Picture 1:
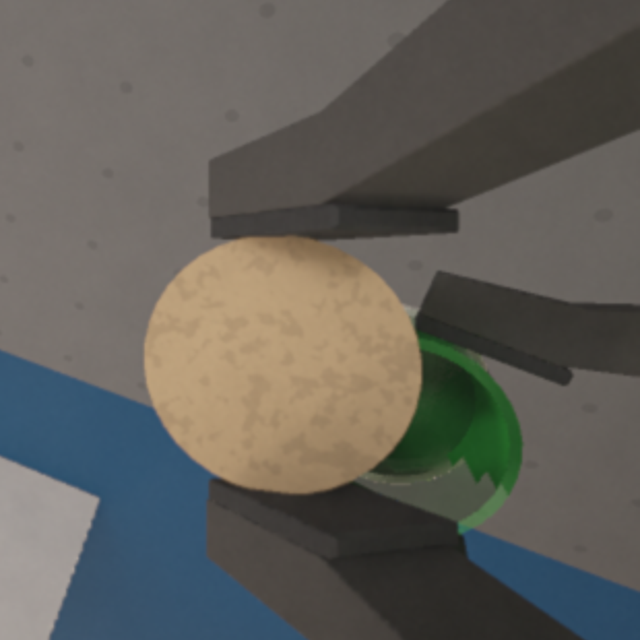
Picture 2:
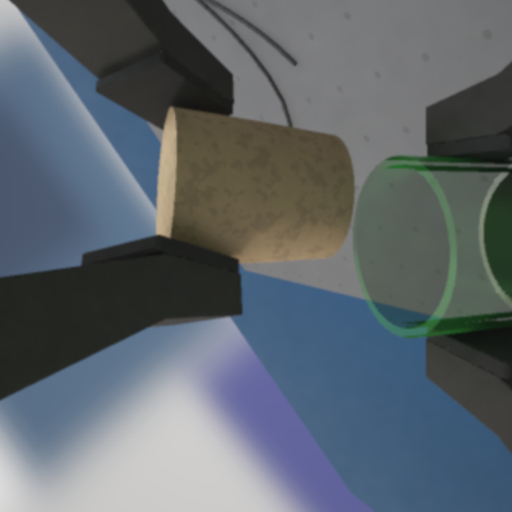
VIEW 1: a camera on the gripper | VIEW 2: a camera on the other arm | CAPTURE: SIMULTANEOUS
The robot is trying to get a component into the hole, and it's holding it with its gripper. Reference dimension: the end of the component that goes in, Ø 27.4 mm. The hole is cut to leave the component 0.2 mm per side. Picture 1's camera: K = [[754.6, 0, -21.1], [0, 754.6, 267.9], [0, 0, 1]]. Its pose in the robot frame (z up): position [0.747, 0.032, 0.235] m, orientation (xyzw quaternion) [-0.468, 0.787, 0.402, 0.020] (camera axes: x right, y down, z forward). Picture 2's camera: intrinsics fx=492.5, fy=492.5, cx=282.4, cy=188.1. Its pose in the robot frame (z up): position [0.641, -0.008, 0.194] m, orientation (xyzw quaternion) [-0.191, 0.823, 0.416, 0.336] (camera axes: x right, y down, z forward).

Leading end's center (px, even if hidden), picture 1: [291, 341]
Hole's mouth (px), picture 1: [397, 438]
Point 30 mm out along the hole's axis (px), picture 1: [412, 504]
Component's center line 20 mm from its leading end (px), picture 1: [280, 353]
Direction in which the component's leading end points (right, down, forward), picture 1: [0.44, 0.01, 0.90]
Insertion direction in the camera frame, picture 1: [0.44, -0.05, 0.90]
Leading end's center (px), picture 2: [325, 196]
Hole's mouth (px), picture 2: [396, 245]
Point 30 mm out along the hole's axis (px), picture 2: [225, 252]
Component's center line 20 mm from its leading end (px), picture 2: [229, 190]
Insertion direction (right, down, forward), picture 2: [0.94, 0.01, 0.35]
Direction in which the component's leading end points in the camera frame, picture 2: [0.94, 0.06, 0.33]
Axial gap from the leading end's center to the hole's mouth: 5 mm
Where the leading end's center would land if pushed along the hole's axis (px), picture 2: [345, 196]
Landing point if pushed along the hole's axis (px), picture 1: [293, 337]

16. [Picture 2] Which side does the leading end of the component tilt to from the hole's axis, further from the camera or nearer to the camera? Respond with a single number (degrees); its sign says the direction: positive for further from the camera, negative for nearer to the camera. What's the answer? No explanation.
-1

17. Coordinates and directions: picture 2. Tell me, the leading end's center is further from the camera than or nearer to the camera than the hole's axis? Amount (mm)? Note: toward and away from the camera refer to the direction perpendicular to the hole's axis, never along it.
18 mm further

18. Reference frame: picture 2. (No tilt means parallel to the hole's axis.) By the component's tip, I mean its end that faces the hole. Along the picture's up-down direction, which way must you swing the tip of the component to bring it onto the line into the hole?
Upward

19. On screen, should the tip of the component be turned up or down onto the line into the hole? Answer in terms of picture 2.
up

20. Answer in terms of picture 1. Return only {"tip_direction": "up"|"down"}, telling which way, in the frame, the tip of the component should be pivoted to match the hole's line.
{"tip_direction": "up"}

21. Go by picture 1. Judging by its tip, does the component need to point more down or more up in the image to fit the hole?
up
